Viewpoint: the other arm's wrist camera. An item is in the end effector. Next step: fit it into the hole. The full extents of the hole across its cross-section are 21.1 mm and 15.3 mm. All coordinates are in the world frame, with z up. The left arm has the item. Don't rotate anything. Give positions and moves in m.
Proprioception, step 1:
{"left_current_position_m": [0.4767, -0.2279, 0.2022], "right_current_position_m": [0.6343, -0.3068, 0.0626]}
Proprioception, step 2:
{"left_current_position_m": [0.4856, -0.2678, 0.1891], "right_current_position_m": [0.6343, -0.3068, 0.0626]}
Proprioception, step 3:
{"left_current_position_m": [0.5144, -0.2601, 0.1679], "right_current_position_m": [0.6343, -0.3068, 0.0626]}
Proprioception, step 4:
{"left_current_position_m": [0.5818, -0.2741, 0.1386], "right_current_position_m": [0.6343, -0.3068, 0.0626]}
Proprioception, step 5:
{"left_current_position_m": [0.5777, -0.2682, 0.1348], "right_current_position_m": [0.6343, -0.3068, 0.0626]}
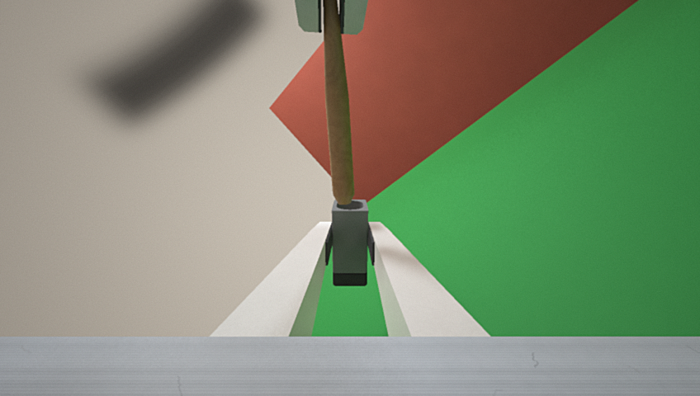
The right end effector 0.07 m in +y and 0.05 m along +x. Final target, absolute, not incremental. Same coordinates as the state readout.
[0.6843, -0.2368, 0.0626]
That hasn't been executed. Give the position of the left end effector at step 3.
[0.5144, -0.2601, 0.1679]
